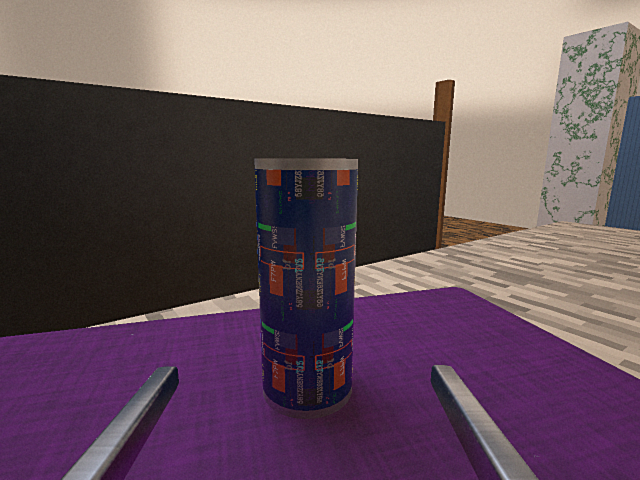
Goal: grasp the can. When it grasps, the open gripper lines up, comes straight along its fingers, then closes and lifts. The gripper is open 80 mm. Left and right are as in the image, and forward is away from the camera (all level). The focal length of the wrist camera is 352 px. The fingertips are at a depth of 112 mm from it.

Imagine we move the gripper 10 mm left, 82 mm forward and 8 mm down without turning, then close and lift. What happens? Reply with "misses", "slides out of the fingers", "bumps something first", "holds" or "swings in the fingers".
holds
